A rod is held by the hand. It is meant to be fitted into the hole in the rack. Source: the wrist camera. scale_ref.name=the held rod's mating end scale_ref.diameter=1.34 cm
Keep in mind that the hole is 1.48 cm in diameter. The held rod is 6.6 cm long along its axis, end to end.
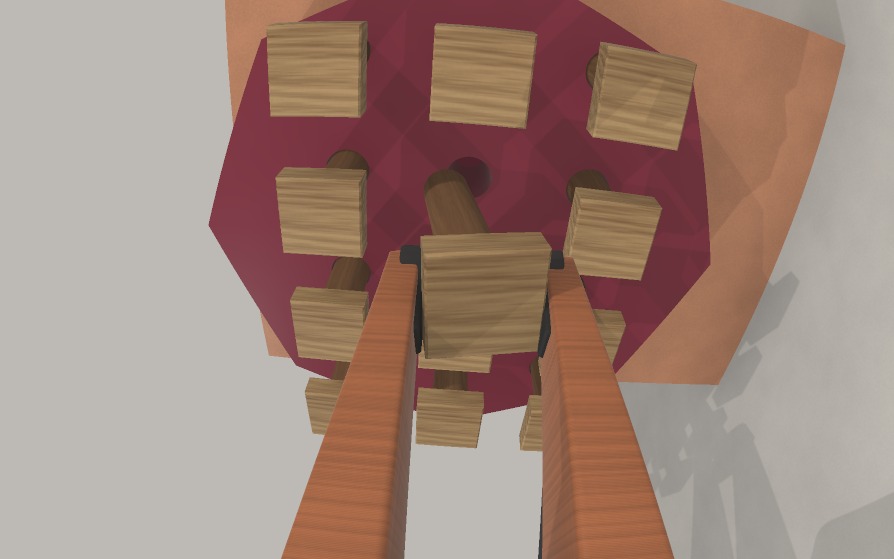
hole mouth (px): [468, 178]
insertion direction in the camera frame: [0.04, -0.58, 0.81]
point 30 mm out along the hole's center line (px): [468, 219]
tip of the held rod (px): [445, 190]
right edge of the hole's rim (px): [491, 179]
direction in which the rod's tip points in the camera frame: [-0.12, -0.52, 0.85]
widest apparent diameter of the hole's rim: 46 px
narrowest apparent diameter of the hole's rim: 42 px
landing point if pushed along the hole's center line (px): [447, 175]
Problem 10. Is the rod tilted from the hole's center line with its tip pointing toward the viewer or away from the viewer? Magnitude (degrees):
4° away
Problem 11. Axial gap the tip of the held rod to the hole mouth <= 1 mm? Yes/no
no
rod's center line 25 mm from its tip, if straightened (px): [441, 228]
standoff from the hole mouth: 12.6 mm
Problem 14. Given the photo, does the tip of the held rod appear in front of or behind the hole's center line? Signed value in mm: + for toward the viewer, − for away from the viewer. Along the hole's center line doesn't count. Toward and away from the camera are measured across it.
+0.6
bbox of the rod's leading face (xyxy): [423, 169, 467, 210]
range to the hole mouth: 16.4 cm
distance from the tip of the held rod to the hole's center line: 6.9 mm
